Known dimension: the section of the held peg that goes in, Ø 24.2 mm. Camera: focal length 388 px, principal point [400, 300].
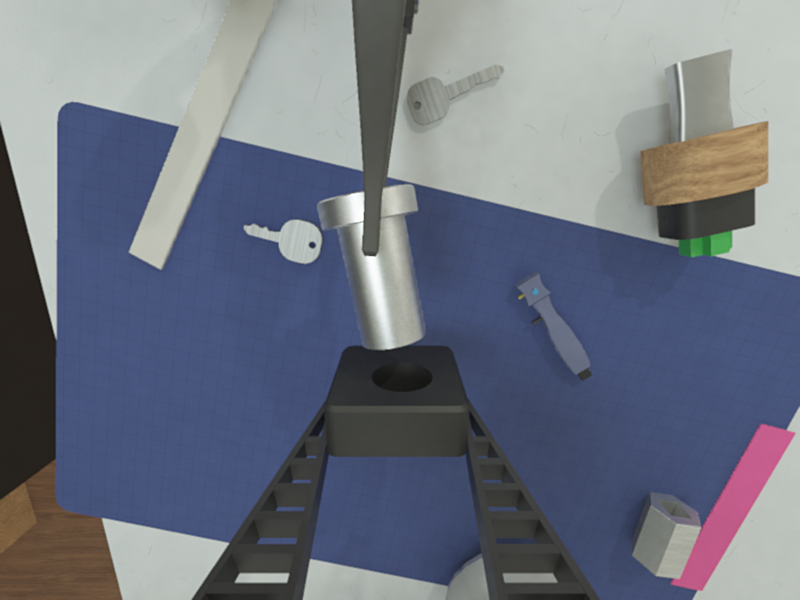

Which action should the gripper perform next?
Tilt the held peg's back end 11° to the right and 5° toward the viewer, pivoting on its tip. Move the held peg 3 mm to the right and 5 mm away from the viewer. Then guide it straight in.
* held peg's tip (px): [394, 337]
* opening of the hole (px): [402, 376]
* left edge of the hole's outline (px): [371, 376]
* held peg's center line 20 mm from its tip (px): [383, 285]
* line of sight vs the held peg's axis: 74°
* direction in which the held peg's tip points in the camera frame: [0.19, 0.96, 0.19]
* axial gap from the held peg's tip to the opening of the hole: 18 mm
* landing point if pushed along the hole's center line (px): [394, 382]
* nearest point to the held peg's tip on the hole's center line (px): [402, 333]
